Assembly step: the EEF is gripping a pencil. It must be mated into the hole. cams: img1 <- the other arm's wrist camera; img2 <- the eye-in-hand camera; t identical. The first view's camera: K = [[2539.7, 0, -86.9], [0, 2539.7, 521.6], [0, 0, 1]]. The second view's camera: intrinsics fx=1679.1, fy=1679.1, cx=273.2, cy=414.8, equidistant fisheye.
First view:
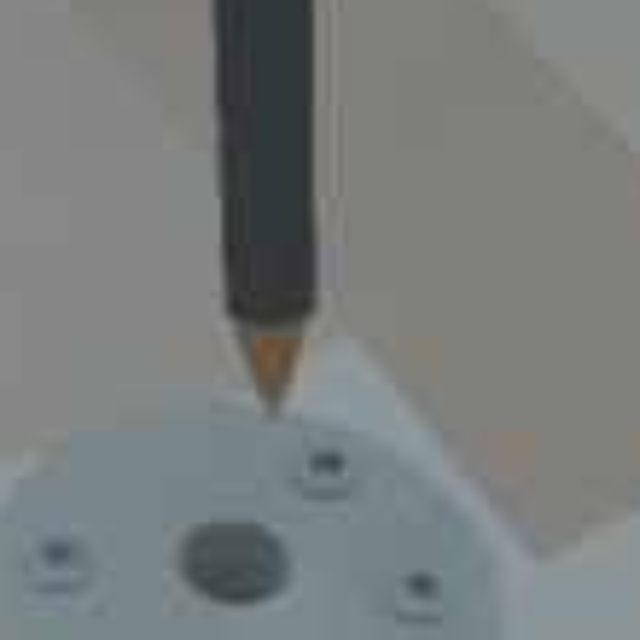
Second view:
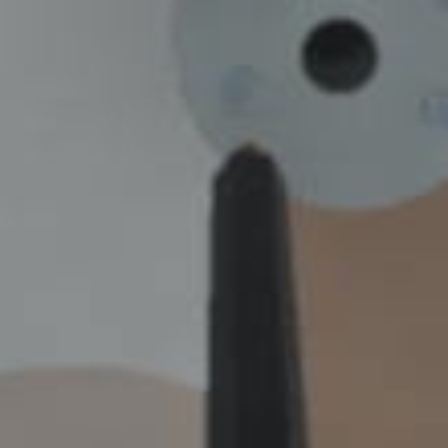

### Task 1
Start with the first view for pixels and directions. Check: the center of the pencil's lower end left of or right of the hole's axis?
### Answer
right
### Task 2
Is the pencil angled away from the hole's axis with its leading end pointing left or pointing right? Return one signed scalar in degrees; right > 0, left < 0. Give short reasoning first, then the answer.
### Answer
Leading end at (273, 422)
30 mm back along its center line: (267, 155)
If it were straight, that would be at (307, 180)
The difference has a component of 44.0 px left
At about 11.54 px/mm, that's 44.0 / 11.54 = 3.8 mm
Its tail end leans asin(3.8 / 30) = 7° that way, so its leading end points right
Answer: 7
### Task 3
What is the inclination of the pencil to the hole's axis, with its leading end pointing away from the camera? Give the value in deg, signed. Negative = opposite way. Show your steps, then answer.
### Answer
If it were straight, the pencil would be seen about 45° from end-on
It's seen about 52° from end-on
Its tail end leans 52 - 45 = 7° away from the camera, so its leading end points towards the camera
Answer: -7
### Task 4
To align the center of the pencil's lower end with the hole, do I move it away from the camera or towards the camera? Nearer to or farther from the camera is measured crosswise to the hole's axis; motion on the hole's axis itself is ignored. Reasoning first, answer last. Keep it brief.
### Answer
Leading end at (273, 422), hole at (234, 561)
Gap along the axis ≈ 1.5 mm
Pushed straight in, it lands at (271, 433)
Its miss has a component of 132.2 px away from the camera
Scale that way ≈ 7.77 px/mm
Offset = 132.2 / 7.77 = 17.0 mm
Answer: towards
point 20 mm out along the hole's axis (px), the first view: (255, 408)
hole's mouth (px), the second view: (339, 56)
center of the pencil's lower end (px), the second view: (247, 143)
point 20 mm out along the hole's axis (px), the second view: (345, 77)
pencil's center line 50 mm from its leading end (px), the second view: (252, 300)
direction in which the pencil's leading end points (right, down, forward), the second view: [-0.02, -0.49, 0.87]
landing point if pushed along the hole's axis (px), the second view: (248, 141)
